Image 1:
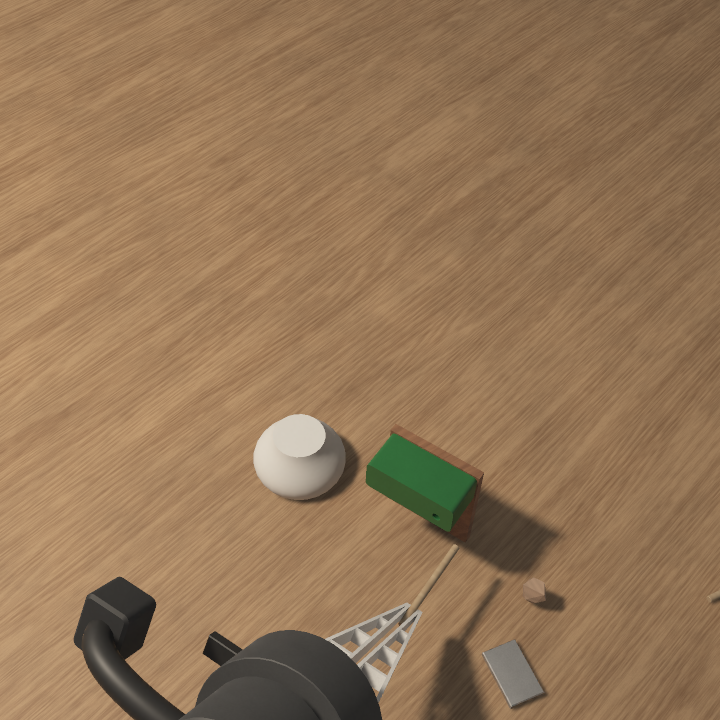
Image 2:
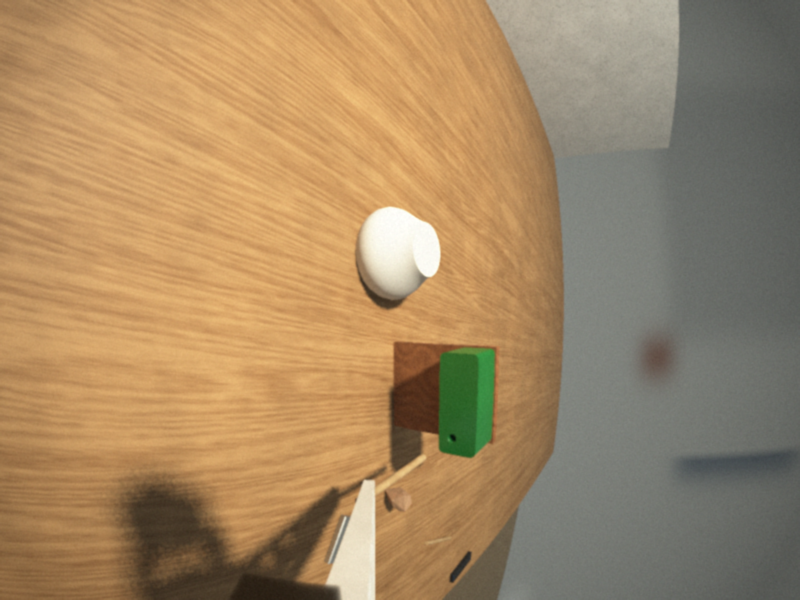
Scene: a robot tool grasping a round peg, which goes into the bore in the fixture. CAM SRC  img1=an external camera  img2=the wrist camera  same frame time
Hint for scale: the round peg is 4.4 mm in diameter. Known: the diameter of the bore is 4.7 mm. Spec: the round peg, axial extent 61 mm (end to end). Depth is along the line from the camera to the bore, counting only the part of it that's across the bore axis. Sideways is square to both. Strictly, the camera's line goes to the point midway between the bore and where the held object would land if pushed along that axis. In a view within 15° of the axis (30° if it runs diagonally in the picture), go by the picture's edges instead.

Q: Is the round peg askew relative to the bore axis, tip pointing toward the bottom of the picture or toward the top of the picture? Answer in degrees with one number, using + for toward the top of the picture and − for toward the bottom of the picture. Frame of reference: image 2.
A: +1.0

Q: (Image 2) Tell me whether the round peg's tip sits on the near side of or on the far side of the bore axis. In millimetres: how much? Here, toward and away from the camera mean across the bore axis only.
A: 24.1 mm to the far side

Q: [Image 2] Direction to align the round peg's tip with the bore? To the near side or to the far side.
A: near side

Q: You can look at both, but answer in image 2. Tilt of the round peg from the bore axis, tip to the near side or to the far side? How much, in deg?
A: 1.0 degrees to the far side
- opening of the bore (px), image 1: (436, 517)
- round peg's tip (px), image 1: (456, 546)
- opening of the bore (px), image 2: (452, 438)
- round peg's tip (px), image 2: (423, 457)
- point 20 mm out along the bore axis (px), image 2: (435, 450)
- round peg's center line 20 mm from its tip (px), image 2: (405, 470)
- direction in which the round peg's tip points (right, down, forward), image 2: [0.54, 0.02, 0.84]
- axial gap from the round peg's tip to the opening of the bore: 0.2 mm
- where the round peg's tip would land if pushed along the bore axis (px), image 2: (423, 457)
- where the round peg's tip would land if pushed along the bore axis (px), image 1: (456, 546)

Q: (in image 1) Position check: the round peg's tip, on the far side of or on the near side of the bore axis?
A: far side

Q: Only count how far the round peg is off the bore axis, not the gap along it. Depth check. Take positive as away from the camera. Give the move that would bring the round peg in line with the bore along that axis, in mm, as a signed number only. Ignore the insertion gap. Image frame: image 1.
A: -14.4

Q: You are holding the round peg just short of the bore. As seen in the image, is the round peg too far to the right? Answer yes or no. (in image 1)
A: Yes
